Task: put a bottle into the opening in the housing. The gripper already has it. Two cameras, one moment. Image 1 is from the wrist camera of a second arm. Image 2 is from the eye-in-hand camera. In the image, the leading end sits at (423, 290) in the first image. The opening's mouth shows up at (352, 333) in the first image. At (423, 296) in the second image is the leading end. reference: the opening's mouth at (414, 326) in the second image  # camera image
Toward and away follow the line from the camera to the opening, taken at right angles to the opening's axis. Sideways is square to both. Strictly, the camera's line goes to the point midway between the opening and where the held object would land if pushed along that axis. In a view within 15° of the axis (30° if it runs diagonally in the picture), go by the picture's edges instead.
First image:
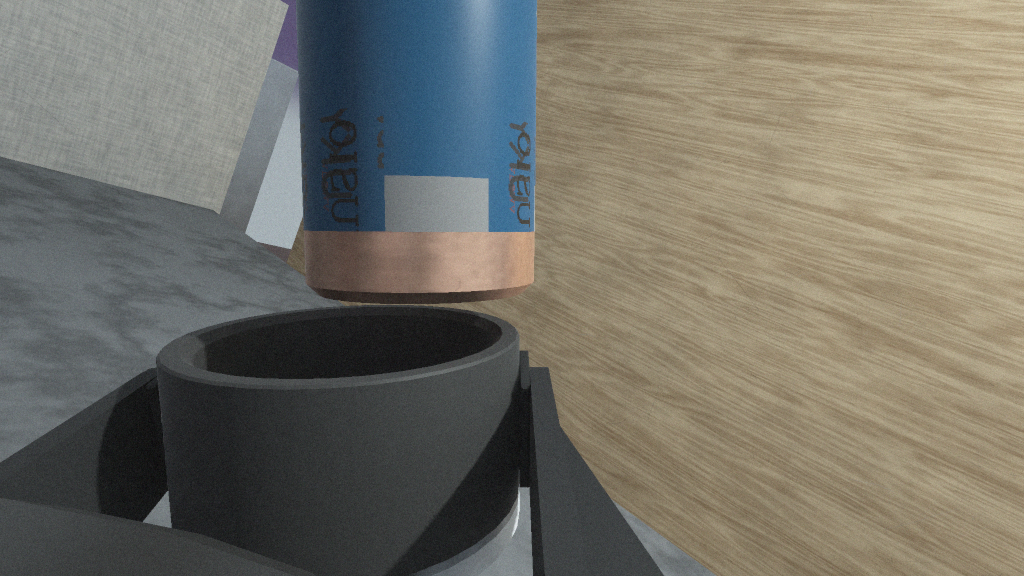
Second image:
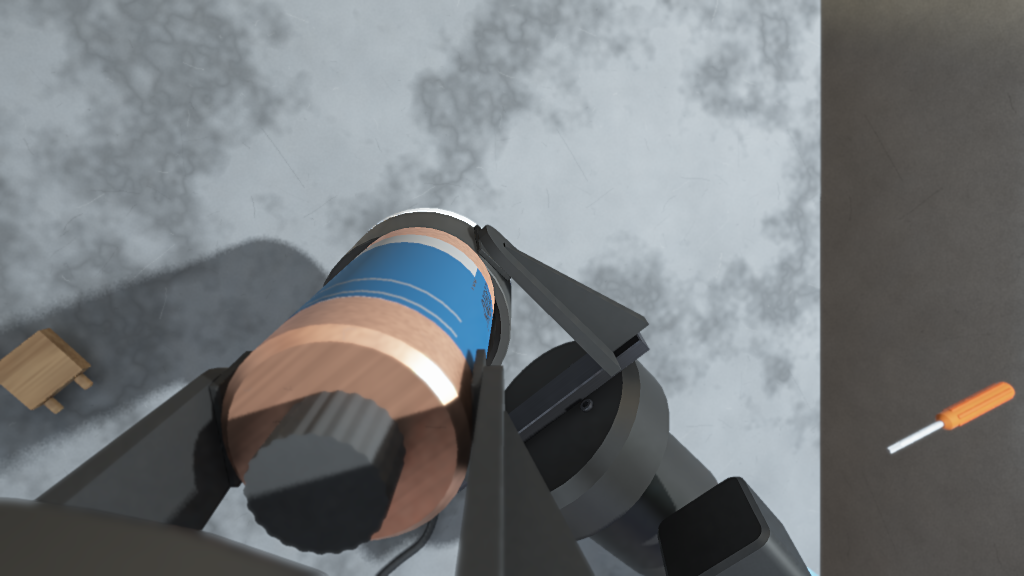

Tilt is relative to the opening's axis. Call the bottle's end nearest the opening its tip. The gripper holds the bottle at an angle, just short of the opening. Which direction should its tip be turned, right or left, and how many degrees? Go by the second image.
Left, 2 degrees

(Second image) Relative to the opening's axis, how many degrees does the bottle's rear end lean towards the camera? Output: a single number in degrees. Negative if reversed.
1

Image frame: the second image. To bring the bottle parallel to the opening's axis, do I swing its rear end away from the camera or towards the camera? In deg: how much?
Away, 1°

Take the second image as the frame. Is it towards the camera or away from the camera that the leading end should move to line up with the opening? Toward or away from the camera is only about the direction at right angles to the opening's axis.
Away
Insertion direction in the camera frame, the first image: [0.00, 0.99, 0.14]
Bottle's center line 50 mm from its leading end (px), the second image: (379, 377)
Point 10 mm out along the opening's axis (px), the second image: (408, 341)
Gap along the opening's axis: 6.7 mm
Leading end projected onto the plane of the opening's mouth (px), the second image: (426, 288)
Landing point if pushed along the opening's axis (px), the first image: (424, 325)
